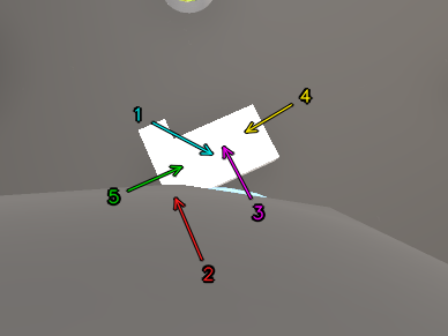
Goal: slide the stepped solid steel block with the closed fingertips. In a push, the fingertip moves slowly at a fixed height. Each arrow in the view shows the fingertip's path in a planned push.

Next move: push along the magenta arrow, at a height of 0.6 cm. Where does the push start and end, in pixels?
From (250, 198) to (223, 147)

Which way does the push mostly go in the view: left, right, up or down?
up

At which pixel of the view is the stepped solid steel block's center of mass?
(197, 159)

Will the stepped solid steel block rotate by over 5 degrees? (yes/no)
yes
